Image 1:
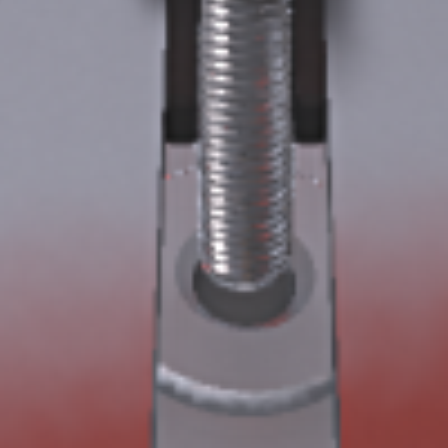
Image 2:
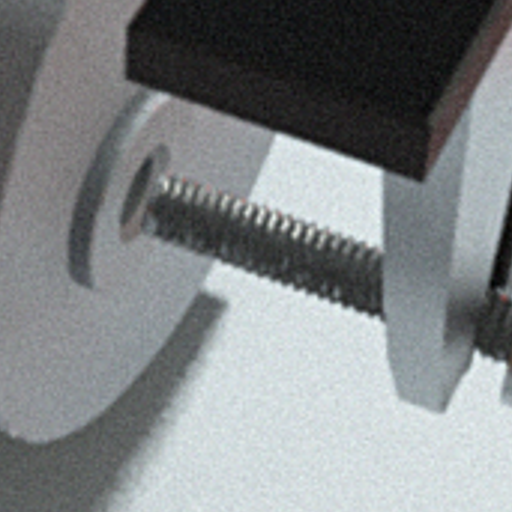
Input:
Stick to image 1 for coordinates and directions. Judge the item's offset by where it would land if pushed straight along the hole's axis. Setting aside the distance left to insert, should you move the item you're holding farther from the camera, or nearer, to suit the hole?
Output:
Nearer
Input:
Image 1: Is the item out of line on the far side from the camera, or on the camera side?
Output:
On the far side from the camera, 0.7 mm.
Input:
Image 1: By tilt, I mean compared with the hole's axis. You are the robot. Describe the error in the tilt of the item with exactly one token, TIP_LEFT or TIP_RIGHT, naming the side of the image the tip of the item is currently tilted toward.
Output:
TIP_RIGHT
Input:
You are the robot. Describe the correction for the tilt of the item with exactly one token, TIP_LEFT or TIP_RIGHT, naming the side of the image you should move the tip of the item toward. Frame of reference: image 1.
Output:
TIP_LEFT
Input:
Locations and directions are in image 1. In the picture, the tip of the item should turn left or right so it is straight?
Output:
left
